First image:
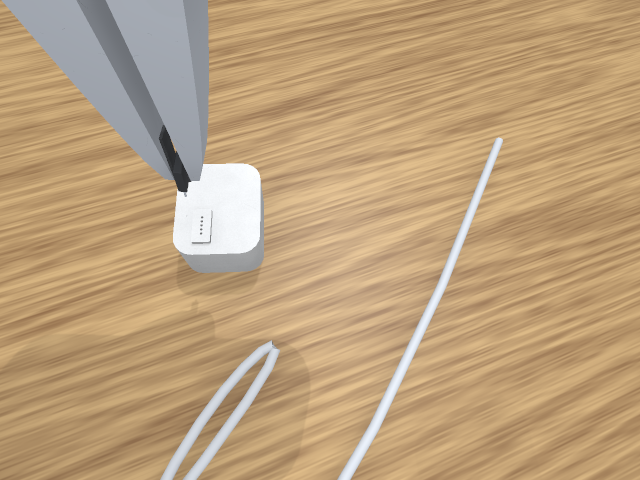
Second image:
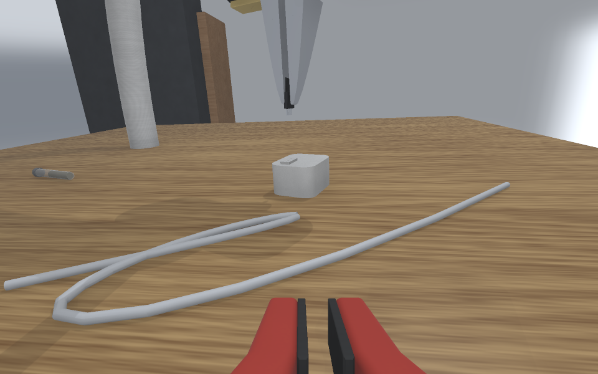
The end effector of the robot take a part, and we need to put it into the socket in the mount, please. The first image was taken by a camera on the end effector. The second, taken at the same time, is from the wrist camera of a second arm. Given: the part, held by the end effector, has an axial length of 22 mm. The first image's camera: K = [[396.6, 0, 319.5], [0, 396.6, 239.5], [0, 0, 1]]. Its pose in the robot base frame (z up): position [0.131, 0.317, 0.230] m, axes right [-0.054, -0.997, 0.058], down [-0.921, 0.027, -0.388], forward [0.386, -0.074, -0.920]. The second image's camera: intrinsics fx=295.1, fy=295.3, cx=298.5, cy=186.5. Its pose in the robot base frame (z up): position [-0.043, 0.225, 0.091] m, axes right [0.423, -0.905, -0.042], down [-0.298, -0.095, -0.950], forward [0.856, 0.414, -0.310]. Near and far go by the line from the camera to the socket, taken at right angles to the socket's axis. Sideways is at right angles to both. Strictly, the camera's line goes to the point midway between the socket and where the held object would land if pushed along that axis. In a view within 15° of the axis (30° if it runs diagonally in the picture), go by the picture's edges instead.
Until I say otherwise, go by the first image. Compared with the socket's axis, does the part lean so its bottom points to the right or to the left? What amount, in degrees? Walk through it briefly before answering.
Bottom at (187, 186)
20 mm back along its center line: (180, 161)
If it were straight, that would be at (175, 161)
The difference has a component of 4.2 px to the right
At about 2.49 px/mm, that's 4.2 / 2.49 = 1.7 mm
Its back end leans asin(1.7 / 20) = 5° that way, so its bottom points to the left
Answer: Left, 5°
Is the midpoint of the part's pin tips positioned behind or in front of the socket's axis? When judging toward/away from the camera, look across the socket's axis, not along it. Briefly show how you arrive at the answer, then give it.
The first image: bottom at (187, 186), socket at (201, 225)
The second image: bottom at (288, 115), socket at (289, 159)
Let g be the gap along the axis, d the offset away from the first image's camera, and s the offset to the right in the first image
s ≈ 2.4 mm
In the first image it looks 18.6 mm out along the axis: 0.47 g + 0.88 d - 0.01 s = 18.6
In the second image it looks 44.5 mm out along the axis: 0.98 g + 0.22 d = 44.5
Solving: g = 46.2 mm, d = -3.5 mm
Answer: In front
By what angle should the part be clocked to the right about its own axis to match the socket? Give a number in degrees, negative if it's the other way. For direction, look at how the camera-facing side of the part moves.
4
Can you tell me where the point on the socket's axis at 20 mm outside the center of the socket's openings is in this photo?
(193, 209)
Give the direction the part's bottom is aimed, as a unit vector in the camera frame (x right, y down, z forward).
[-0.15, 0.39, 0.91]
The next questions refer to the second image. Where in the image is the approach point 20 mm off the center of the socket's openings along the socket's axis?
(288, 140)
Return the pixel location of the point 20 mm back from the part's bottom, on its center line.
(289, 94)
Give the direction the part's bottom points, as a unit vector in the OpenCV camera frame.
[-0.04, 0.94, 0.35]
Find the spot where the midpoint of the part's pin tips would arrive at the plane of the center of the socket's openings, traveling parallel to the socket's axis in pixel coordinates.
(291, 160)
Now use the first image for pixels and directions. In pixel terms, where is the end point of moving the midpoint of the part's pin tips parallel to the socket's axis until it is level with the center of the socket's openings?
(207, 228)
